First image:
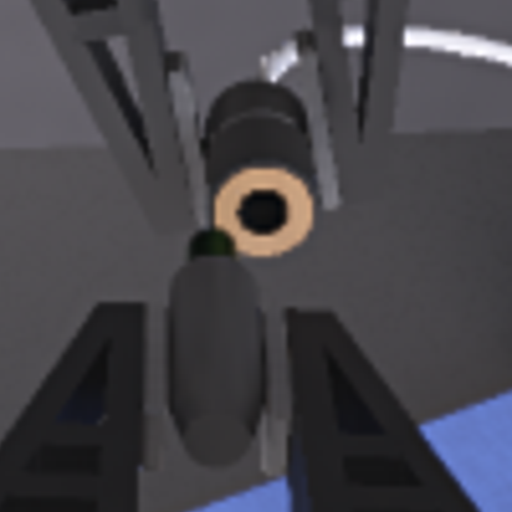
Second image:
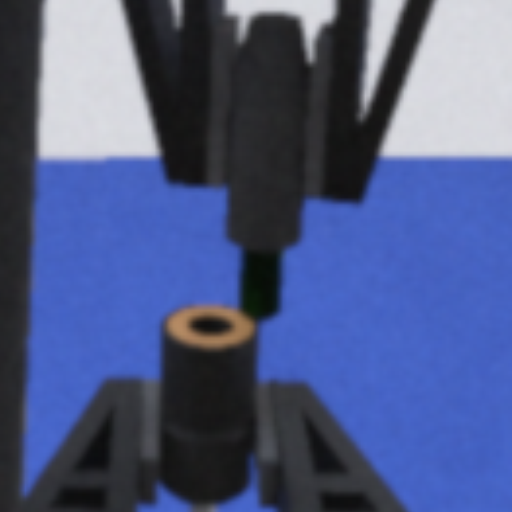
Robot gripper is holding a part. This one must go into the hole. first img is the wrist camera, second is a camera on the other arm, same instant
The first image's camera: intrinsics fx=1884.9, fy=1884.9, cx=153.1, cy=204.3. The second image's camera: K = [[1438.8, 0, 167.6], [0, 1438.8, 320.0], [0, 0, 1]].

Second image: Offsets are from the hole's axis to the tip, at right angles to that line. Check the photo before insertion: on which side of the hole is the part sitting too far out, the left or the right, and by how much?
The right, 6 mm
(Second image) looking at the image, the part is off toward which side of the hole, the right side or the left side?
the right side
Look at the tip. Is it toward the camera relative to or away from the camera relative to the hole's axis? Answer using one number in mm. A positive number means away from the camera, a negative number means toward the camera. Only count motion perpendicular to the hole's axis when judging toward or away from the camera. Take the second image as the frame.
3
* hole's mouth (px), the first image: (263, 212)
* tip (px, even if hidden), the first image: (212, 245)
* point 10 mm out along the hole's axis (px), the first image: (266, 255)
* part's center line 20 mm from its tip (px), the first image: (214, 338)
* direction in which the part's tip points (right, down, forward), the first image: [0.02, -0.45, 0.89]
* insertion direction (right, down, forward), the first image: [0.02, -0.45, 0.89]
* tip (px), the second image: (258, 315)
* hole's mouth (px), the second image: (210, 325)
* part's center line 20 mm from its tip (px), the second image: (267, 167)
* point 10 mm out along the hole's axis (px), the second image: (213, 253)
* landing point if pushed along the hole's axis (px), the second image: (258, 316)
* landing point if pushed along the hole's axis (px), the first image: (212, 244)
